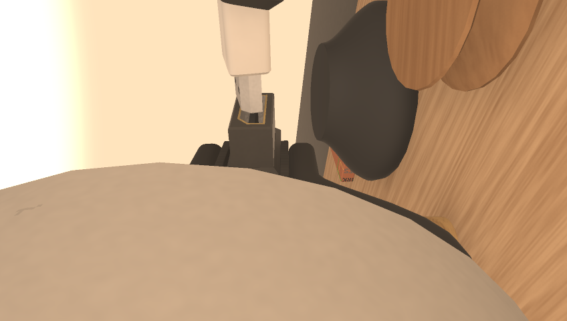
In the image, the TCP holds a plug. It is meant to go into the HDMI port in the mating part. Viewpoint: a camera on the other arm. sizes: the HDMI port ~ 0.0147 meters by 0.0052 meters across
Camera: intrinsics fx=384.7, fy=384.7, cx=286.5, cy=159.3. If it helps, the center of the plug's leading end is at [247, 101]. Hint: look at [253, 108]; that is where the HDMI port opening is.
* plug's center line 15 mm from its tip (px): [243, 37]
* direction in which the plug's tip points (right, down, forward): [0.01, 0.85, 0.53]
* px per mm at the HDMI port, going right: 4.4
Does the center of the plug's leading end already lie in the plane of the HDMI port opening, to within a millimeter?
yes
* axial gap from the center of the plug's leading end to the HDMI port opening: 0.3 mm
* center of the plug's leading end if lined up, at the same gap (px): [252, 107]
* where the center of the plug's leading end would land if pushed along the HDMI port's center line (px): [248, 102]
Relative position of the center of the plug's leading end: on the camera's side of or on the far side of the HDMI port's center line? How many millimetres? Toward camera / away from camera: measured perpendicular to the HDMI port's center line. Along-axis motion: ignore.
3.5 mm to the far side
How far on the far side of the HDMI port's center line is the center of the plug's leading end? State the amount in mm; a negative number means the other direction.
+3.5
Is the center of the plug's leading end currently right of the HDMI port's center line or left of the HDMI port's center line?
left
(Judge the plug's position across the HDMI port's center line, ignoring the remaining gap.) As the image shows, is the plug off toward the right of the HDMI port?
No
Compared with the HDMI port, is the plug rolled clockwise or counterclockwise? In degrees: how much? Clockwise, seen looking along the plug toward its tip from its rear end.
13 degrees counterclockwise
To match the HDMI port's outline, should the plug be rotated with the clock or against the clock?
with
